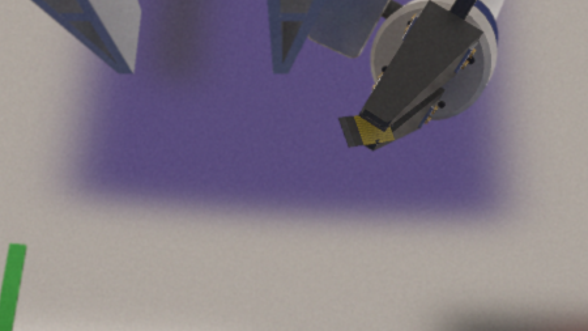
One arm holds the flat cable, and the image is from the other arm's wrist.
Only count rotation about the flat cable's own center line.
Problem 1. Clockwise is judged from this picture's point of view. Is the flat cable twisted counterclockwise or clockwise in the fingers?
Clockwise

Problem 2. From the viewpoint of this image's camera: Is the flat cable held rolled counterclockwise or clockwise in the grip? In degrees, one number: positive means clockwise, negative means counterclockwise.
28

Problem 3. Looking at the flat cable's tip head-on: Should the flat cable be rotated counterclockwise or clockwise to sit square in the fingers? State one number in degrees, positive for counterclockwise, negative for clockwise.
28
